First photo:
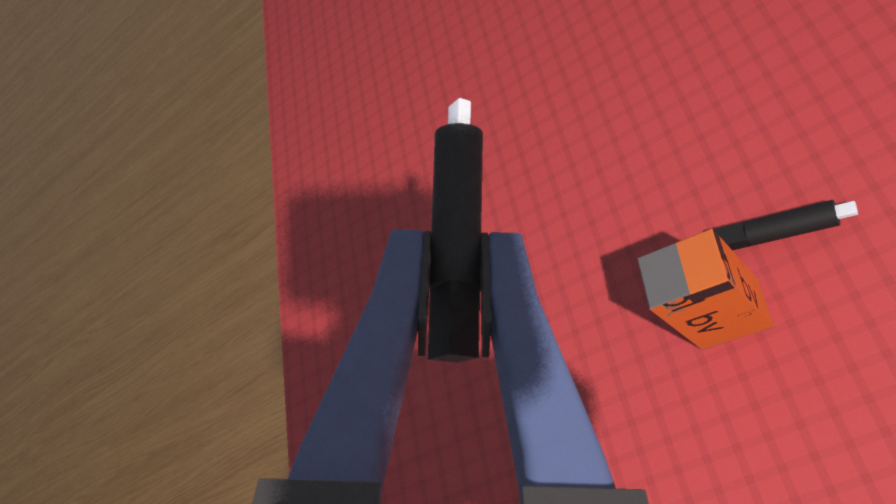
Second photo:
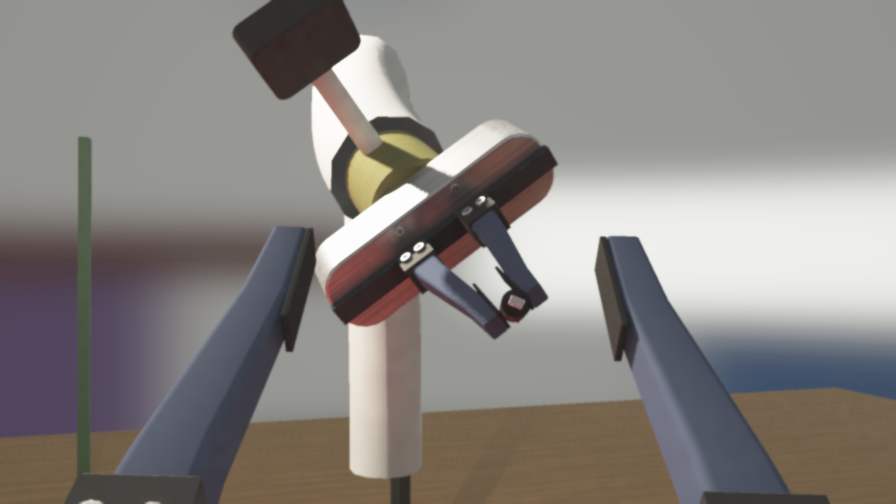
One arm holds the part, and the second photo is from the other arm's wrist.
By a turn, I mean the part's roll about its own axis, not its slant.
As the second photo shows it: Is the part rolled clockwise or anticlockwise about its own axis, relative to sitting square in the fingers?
anticlockwise
